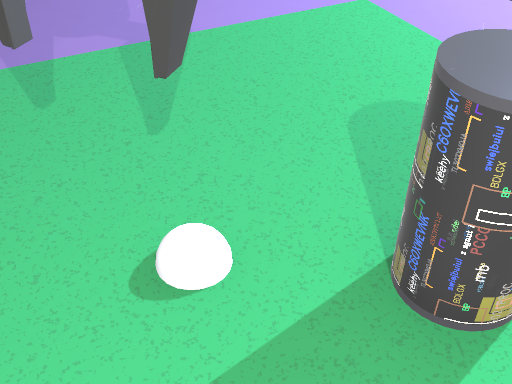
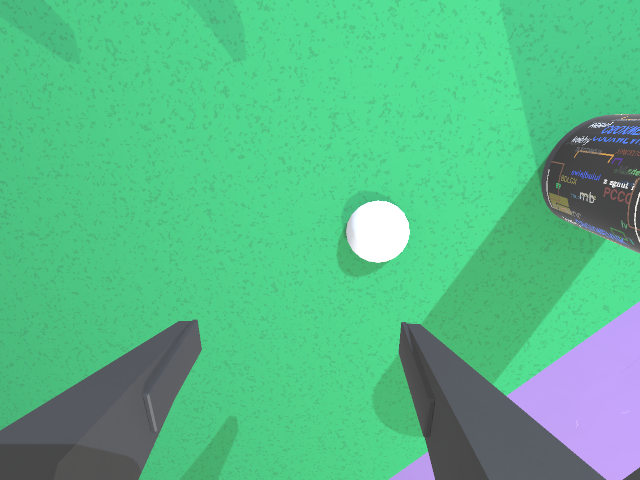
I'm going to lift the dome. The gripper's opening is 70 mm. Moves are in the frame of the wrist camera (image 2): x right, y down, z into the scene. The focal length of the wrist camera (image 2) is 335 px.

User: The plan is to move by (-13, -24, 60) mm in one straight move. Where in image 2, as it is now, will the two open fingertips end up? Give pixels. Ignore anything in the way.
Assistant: (215, 258) and (347, 259)

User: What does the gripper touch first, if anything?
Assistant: Nothing
